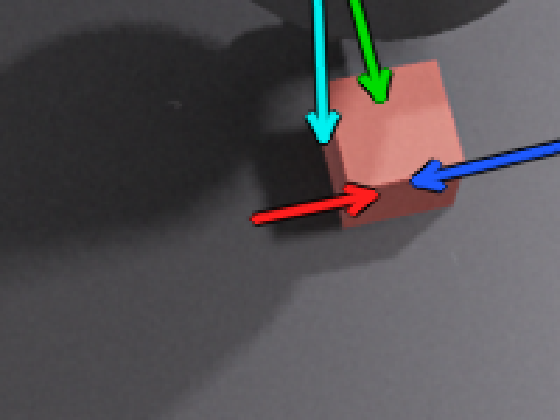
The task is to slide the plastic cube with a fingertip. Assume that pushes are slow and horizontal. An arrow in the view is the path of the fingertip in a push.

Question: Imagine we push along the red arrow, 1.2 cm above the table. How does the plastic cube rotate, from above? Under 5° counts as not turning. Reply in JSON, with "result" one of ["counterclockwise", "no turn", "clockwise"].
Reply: {"result": "counterclockwise"}
